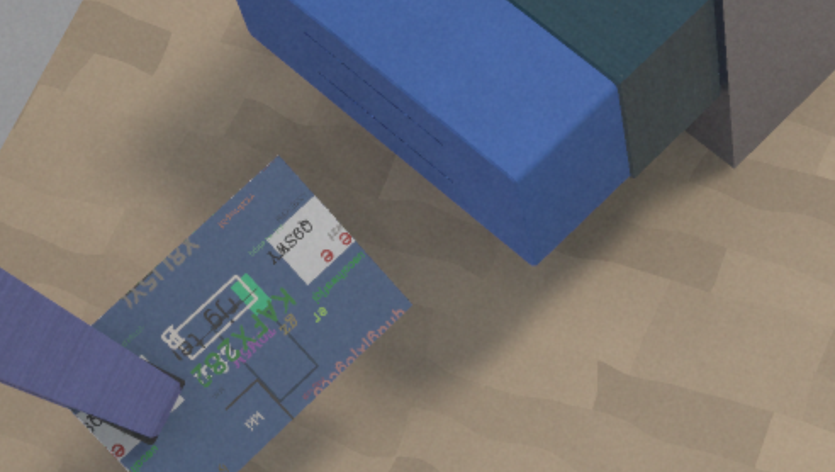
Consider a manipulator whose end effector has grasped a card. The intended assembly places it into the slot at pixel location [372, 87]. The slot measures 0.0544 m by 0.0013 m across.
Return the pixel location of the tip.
x=346, y=230
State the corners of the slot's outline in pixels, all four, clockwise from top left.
x=306, y=33, x=439, y=141, x=440, y=143, x=307, y=35
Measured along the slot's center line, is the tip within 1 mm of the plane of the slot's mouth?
no
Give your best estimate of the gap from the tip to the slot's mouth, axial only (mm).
33 mm
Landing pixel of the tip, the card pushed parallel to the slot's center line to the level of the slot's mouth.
x=433, y=149
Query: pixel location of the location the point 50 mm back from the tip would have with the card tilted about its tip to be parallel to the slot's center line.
x=210, y=357
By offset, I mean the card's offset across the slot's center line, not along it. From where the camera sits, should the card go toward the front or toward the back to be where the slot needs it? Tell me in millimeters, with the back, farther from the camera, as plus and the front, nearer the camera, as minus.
+3 mm
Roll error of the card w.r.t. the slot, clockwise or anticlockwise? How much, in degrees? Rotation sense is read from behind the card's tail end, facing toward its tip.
clockwise, 34°
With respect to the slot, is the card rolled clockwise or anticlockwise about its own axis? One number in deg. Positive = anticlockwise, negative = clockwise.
-34
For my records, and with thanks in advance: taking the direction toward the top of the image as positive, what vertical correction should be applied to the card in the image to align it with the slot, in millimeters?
+23 mm
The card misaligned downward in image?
Yes
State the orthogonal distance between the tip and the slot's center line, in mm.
24 mm
